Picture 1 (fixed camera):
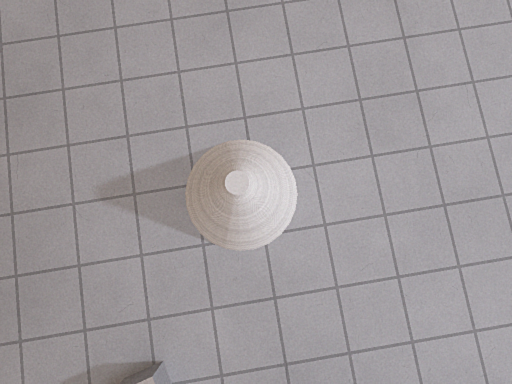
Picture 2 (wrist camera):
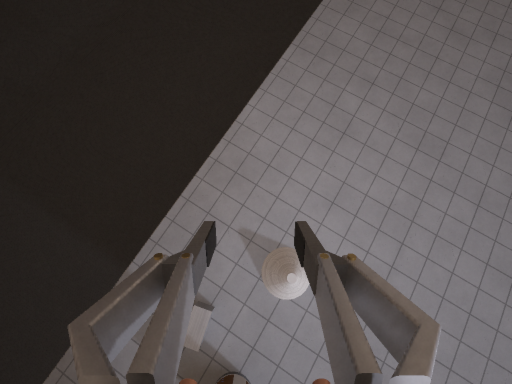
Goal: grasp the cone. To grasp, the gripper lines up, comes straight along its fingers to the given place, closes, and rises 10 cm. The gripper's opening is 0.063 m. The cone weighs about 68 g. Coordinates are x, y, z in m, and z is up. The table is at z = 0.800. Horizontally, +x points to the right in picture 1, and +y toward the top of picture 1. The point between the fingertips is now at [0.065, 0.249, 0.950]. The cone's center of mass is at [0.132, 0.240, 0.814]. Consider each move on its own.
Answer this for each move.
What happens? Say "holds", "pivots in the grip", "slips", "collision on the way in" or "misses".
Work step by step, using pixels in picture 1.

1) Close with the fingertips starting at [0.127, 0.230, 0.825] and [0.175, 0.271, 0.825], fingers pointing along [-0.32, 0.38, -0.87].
Open fingertips: [228, 206] and [313, 136]
Their height above the table: 0.025 m
Way in: a finger hits the cone at [226, 205].
Answer: collision on the way in

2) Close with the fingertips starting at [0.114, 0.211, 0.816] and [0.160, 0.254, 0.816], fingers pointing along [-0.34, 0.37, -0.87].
Open fingertips: [207, 241] and [285, 168]
Their height above the table: 0.016 m
Way in: clear.
The fingers overlap it by 0.021 m from their tips.
They meet a corner or a slope.
That's too steep for friction to hold.
Answer: slips
